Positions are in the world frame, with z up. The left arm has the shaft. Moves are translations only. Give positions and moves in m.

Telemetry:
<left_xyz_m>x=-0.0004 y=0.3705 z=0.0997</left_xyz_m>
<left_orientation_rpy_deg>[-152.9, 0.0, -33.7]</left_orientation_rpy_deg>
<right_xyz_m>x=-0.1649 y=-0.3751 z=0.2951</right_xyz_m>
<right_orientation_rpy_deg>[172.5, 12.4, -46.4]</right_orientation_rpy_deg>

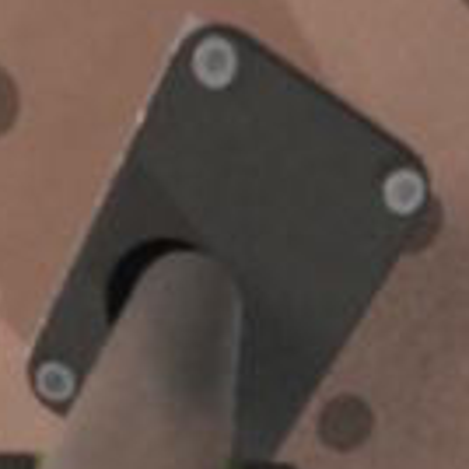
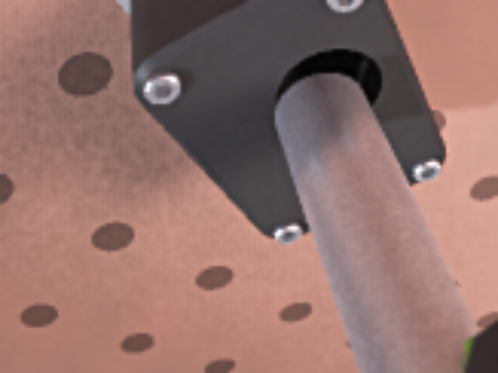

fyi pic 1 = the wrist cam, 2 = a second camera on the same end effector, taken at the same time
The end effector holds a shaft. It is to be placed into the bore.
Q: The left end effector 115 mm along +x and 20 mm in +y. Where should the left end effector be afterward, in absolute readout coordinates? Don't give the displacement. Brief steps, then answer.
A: Now at x=-0.0004 y=0.3705 z=0.0997
Move by x=0.1150 y=0.0200 z=0.0000
x: -0.0004 + 0.1150 = 0.1146
y: 0.3705 + 0.0200 = 0.3905
z: 0.0997 + 0.0000 = 0.0997
So: x=0.1146 y=0.3905 z=0.0997
